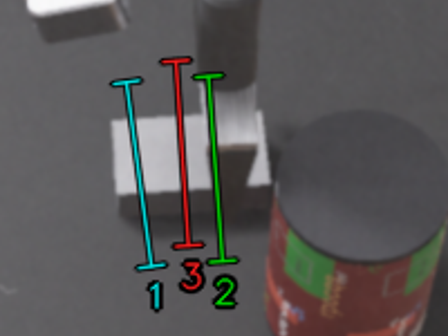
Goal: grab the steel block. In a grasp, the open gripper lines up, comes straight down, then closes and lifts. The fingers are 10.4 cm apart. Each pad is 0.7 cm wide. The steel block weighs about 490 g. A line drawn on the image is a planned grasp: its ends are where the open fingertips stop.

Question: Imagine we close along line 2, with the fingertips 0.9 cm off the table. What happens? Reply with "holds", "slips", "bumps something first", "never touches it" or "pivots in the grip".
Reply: holds
